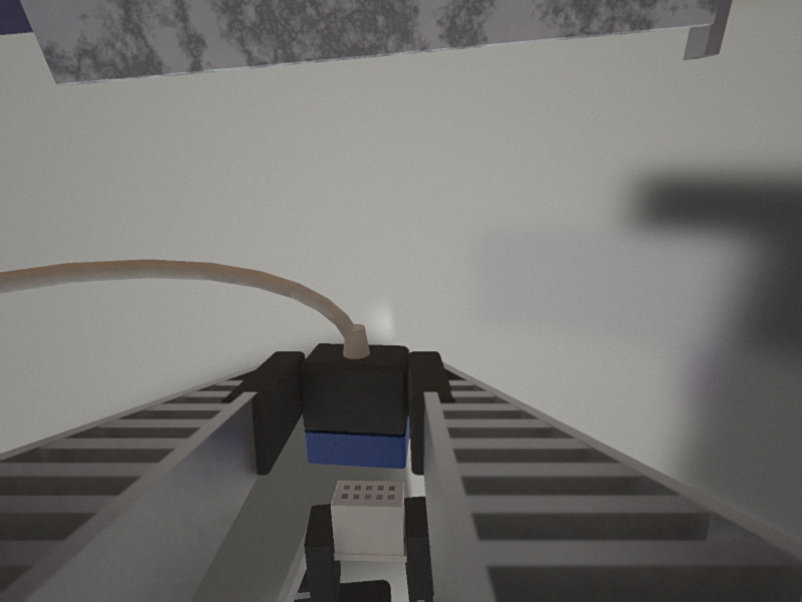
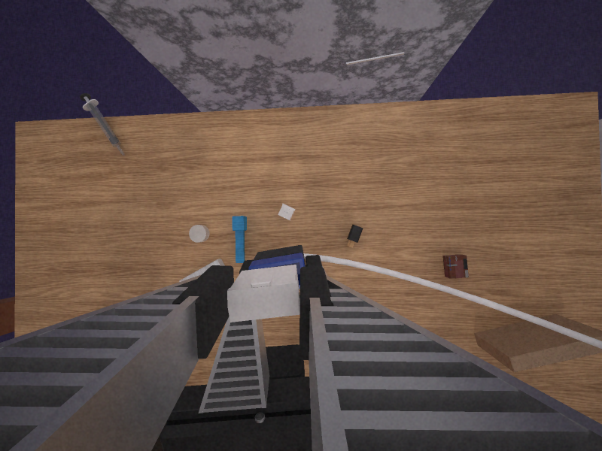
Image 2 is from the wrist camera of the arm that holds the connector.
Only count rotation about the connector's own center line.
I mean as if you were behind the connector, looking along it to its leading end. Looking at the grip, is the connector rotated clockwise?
no
